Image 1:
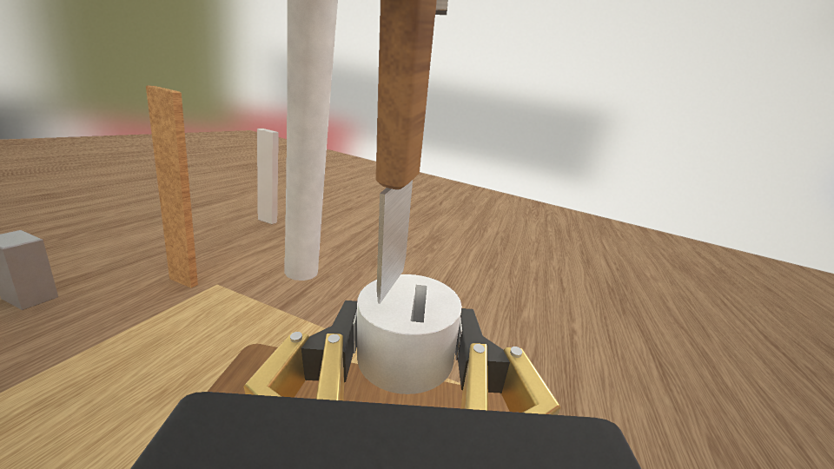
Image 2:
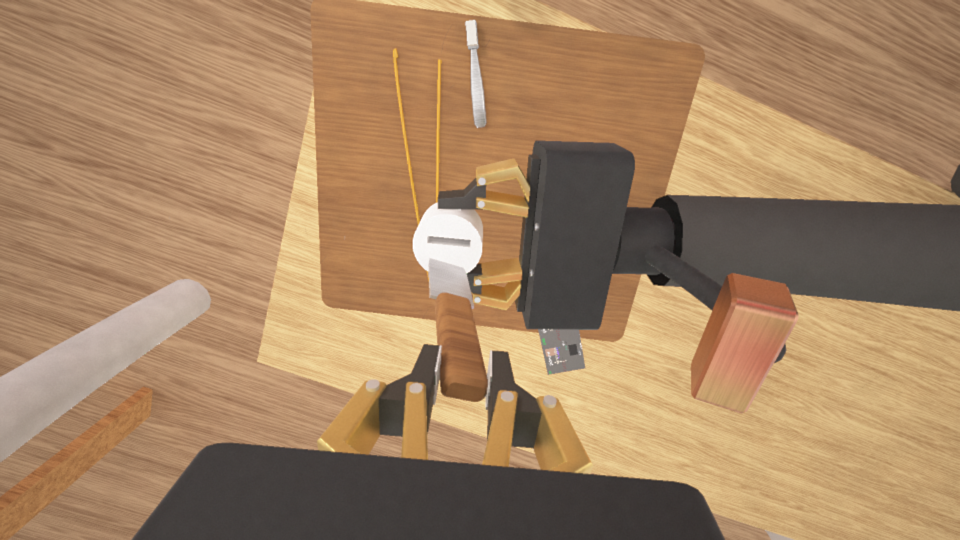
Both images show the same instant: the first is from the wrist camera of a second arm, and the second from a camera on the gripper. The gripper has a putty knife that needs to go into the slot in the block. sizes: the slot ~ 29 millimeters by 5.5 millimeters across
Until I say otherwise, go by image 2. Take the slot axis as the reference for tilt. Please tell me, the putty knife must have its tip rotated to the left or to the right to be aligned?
To the right.

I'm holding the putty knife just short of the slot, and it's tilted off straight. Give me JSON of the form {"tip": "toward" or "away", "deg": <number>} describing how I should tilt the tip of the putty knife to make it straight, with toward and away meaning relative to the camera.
{"tip": "toward", "deg": 3}

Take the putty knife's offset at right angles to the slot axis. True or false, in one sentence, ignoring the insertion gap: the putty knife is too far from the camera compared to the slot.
True, it is too far from the camera.

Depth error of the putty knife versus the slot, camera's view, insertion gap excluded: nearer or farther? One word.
farther

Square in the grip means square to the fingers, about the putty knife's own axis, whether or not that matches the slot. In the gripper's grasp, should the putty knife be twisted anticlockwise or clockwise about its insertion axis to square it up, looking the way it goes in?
Anticlockwise

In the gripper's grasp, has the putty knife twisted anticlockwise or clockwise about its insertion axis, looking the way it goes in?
Clockwise

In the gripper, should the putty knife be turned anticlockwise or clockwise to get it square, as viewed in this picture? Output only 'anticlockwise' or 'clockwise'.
anticlockwise

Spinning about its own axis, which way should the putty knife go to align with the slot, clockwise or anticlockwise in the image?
It should go anticlockwise.
